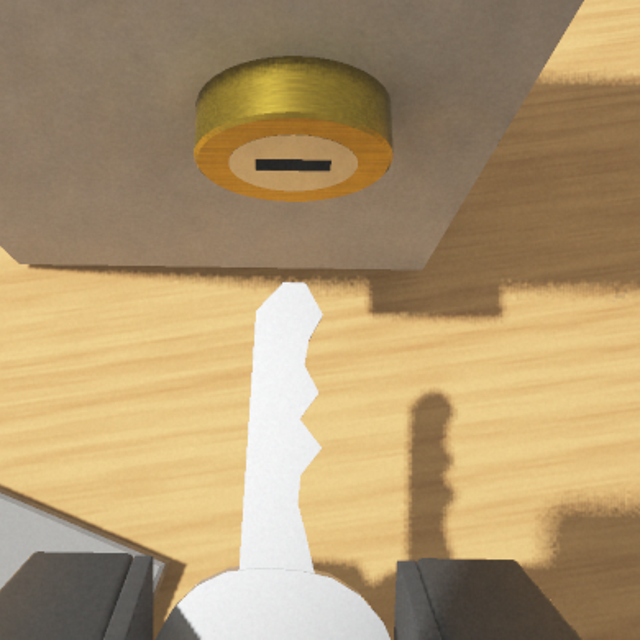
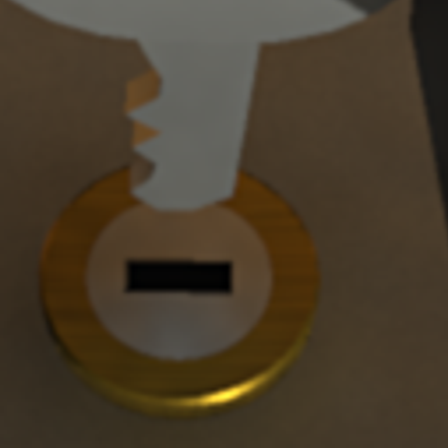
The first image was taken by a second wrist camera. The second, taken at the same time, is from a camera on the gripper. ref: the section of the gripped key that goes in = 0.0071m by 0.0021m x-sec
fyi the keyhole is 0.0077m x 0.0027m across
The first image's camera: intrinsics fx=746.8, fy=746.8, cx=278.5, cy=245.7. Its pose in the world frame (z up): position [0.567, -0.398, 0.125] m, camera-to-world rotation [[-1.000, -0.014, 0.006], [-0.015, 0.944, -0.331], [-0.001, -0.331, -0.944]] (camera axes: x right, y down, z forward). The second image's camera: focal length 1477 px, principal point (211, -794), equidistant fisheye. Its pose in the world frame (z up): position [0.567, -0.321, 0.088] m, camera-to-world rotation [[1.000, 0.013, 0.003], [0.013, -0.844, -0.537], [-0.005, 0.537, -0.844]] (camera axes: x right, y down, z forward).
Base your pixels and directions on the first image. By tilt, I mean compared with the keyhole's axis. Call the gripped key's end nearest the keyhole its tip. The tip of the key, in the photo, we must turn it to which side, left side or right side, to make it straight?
left

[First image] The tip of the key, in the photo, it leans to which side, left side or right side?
right

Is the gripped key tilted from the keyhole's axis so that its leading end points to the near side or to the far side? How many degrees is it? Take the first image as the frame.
Near side, 3°

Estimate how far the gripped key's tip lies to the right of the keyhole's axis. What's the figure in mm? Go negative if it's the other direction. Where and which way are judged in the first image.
0.2

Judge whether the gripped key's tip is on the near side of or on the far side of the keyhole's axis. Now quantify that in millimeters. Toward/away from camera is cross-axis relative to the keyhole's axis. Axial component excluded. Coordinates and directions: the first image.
Far side, 2.4 mm

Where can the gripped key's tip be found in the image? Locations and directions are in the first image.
(294, 285)

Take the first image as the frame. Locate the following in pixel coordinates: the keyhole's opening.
(293, 164)

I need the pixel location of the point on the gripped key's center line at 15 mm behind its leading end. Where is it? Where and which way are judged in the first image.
(286, 440)

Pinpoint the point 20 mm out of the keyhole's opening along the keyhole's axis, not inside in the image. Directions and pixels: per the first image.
(291, 360)

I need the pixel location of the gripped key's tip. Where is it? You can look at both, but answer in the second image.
(174, 196)

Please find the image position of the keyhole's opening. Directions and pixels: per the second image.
(179, 276)

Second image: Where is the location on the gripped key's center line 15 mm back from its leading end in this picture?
(183, 104)

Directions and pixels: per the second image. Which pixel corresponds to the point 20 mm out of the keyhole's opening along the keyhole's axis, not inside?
(177, 191)

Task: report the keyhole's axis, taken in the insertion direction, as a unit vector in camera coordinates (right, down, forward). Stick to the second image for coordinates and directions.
[-0.01, 0.84, 0.54]

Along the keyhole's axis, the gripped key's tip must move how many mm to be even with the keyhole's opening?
12.1 mm

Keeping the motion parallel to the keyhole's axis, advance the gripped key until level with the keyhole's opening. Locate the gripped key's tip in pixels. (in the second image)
(175, 246)

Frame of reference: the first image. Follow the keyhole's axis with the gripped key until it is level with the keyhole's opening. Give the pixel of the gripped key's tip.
(295, 175)
